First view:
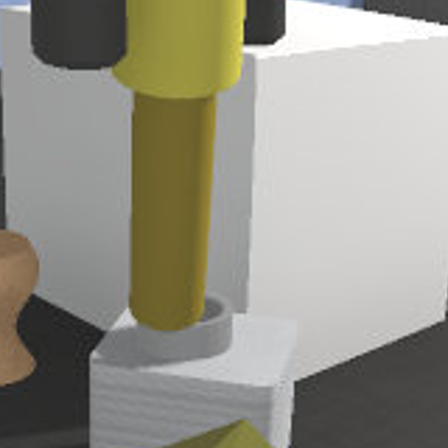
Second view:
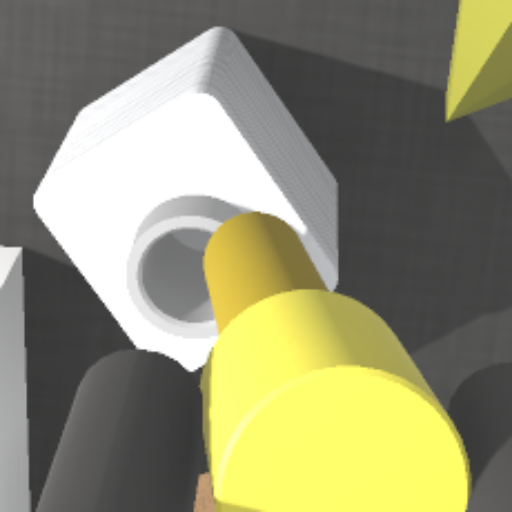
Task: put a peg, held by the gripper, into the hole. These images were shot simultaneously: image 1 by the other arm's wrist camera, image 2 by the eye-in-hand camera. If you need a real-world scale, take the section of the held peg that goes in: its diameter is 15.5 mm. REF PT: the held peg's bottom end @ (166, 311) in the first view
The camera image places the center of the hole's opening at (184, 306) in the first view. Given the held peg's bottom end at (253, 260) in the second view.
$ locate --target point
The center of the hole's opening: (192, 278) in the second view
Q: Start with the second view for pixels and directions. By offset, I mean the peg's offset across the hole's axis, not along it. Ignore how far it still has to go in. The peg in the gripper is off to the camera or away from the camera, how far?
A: To the camera, 6.6 mm.
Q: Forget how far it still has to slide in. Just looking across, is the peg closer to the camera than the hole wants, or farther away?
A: closer
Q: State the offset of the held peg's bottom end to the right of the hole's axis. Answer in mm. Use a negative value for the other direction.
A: 8.8
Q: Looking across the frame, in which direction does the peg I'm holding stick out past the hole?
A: To the right.
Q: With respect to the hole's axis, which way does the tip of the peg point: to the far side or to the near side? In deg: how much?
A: far side, 14°
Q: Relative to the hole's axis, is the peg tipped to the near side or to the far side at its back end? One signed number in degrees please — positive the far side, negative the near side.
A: -14
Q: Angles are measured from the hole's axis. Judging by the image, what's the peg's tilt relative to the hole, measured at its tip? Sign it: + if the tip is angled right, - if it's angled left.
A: -7°
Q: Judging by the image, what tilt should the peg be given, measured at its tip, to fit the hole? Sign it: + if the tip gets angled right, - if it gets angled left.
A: 7°
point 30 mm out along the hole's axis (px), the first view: (187, 173)
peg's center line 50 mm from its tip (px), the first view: (174, 95)
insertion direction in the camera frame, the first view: [0.02, 0.91, 0.41]
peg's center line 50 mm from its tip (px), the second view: (298, 377)
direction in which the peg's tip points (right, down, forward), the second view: [-0.09, -0.05, 0.99]
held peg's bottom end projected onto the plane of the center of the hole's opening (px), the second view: (255, 250)
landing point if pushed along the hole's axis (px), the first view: (166, 325)
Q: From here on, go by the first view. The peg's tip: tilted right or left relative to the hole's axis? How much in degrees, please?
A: left, 1°
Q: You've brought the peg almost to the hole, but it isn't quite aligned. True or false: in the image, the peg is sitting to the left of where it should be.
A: True
